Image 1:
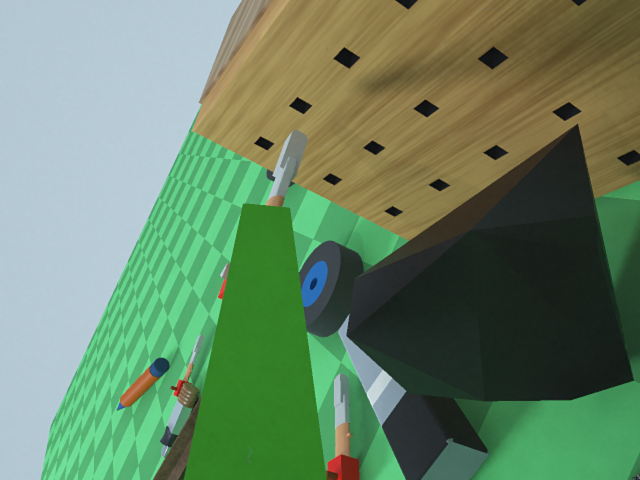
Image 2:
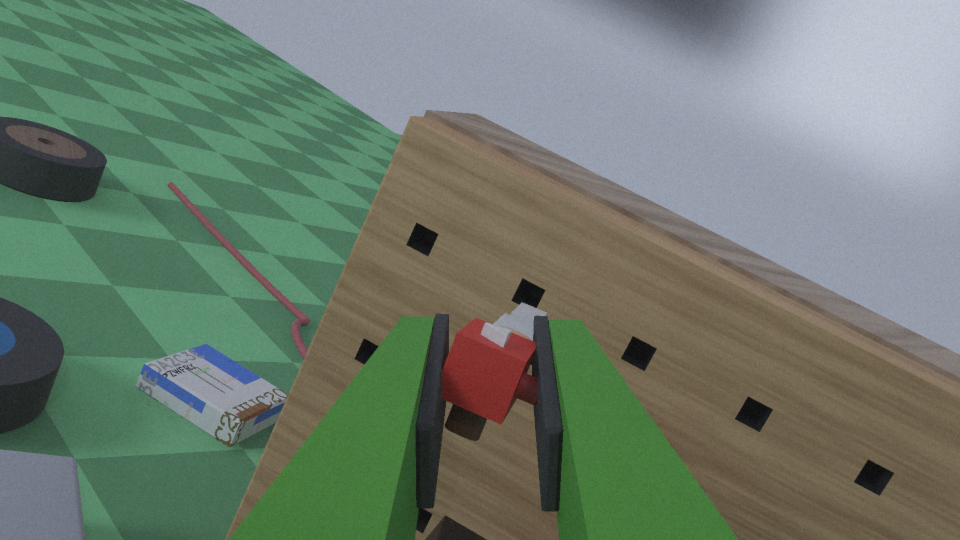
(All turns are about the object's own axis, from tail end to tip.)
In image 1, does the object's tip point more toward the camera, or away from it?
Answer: Away
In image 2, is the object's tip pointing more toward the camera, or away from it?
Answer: Away
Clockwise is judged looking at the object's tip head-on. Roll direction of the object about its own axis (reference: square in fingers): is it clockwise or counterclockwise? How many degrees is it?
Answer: Counterclockwise, 20°
